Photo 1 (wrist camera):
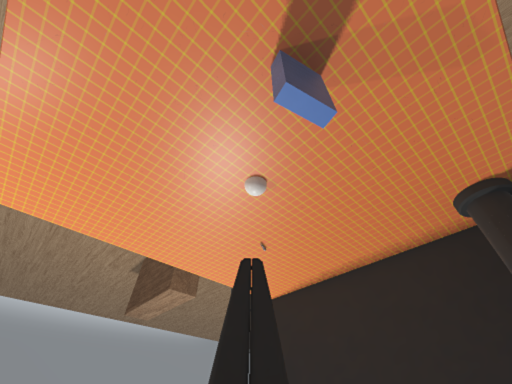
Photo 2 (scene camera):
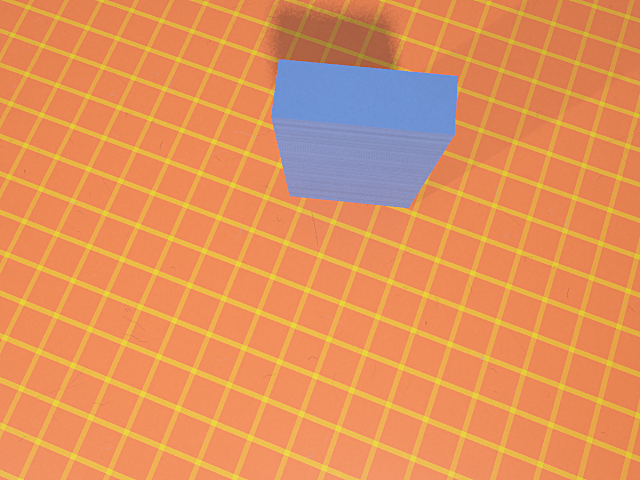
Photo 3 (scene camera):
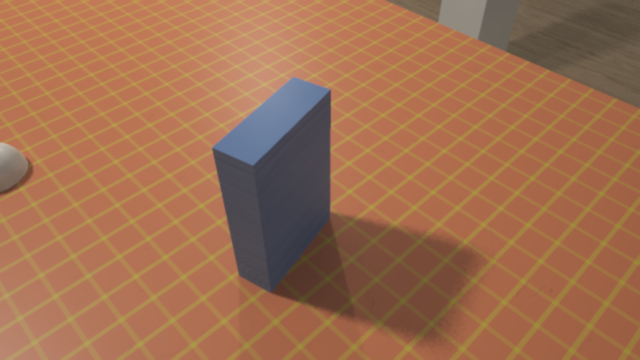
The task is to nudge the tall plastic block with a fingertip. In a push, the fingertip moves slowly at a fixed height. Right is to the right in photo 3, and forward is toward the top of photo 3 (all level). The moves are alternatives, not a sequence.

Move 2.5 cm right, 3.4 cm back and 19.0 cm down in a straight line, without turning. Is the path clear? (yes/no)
no

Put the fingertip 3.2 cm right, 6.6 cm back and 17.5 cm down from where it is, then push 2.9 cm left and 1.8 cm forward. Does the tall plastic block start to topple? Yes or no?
Yes
